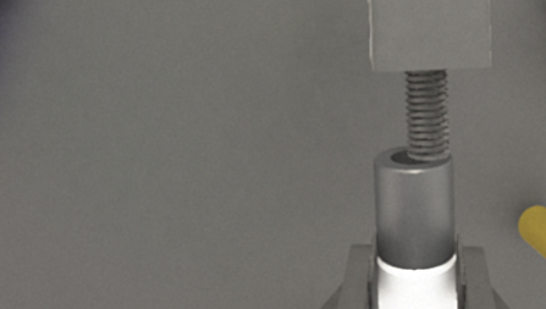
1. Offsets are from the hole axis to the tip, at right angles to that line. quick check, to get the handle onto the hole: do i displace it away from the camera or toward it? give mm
away from the camera, 2.0 mm
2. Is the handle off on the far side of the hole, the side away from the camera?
No
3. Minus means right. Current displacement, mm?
-3.6 mm
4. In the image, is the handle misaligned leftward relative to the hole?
No
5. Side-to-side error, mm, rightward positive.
3.6 mm
